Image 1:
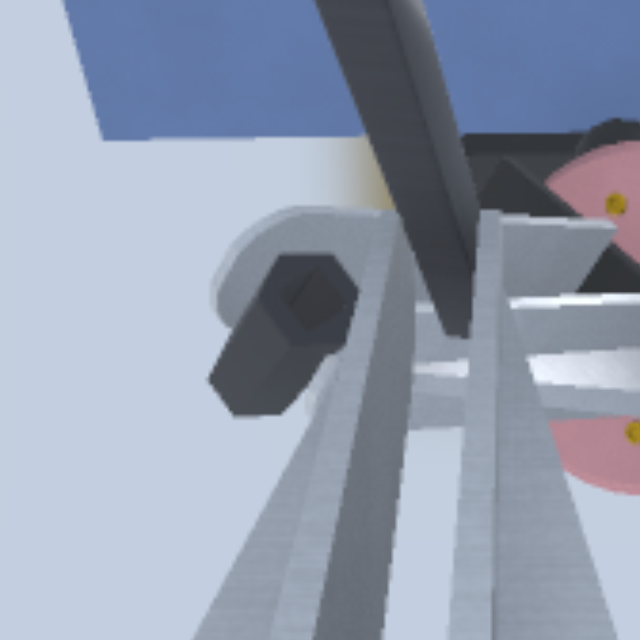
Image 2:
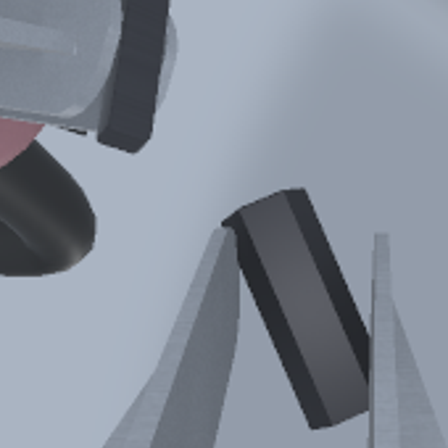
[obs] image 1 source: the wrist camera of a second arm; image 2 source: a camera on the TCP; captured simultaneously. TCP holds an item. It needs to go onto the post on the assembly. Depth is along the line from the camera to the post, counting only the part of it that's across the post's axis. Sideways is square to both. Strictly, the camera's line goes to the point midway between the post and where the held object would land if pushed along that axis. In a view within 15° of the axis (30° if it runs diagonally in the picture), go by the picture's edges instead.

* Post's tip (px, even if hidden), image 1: (475, 318)
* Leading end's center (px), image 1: (312, 298)
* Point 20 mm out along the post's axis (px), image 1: (498, 387)
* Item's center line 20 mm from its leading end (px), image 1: (277, 345)
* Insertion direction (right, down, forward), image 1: [-0.10, -0.48, -0.87]
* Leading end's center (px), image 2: (262, 204)
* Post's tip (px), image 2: (123, 142)
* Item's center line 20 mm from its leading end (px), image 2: (312, 319)
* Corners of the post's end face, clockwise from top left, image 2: (111, 129), (147, 141), (133, 154), (98, 143)
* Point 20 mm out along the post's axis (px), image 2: (103, 270)
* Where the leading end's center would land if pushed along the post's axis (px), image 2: (264, 184)
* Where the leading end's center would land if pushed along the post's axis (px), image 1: (305, 285)
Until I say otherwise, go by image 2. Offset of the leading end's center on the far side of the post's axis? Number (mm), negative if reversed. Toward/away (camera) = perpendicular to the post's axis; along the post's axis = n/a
+7.3
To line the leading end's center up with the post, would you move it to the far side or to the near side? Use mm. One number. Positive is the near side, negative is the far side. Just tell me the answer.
+7.3
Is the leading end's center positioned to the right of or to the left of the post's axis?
Right
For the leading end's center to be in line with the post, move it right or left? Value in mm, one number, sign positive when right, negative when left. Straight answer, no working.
-21.6
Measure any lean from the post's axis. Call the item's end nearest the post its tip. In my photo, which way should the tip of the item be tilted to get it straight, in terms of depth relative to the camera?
Away from the camera
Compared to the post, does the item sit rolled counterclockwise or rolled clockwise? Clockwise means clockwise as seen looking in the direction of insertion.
Counterclockwise
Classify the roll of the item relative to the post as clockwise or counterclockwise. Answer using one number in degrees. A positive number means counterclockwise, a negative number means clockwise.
+35
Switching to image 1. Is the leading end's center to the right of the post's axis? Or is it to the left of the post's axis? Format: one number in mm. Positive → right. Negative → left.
-17.4
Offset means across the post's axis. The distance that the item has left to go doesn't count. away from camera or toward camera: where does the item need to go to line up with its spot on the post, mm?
toward camera, 14.8 mm
